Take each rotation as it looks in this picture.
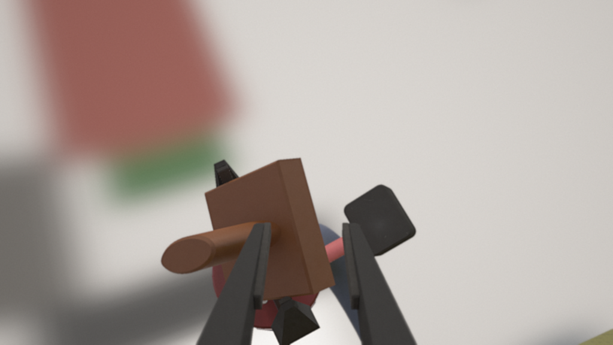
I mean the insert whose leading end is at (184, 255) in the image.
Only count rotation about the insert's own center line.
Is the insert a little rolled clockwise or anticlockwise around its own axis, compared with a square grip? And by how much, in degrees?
17° clockwise
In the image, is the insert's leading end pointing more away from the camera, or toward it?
toward
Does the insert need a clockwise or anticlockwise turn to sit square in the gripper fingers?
anticlockwise
